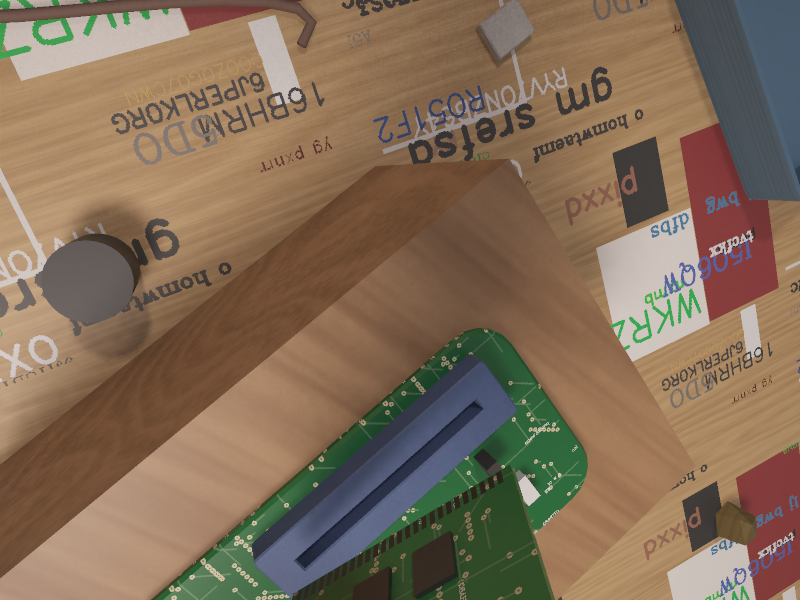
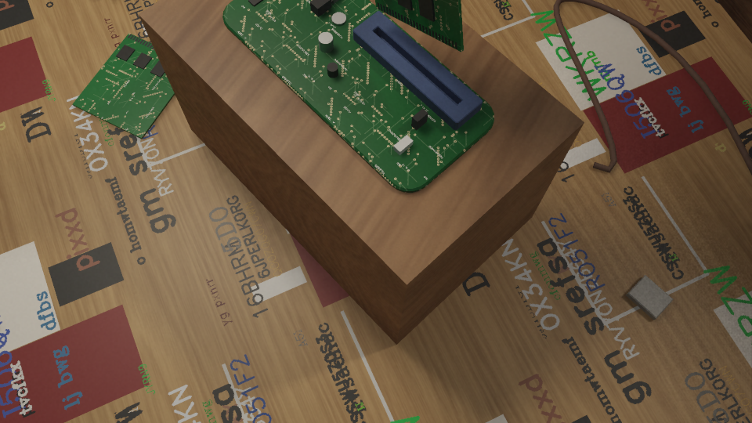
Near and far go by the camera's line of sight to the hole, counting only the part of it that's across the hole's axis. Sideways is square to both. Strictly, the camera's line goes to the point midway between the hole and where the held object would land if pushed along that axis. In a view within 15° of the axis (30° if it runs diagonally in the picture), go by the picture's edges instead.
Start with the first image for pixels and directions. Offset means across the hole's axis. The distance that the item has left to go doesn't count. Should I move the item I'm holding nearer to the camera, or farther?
I should move it farther.

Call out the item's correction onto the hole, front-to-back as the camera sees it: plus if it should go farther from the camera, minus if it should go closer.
+2.5 mm

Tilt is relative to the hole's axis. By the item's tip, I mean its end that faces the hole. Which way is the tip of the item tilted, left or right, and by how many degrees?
Right, 20 degrees

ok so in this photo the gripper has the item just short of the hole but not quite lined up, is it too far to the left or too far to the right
too far to the left
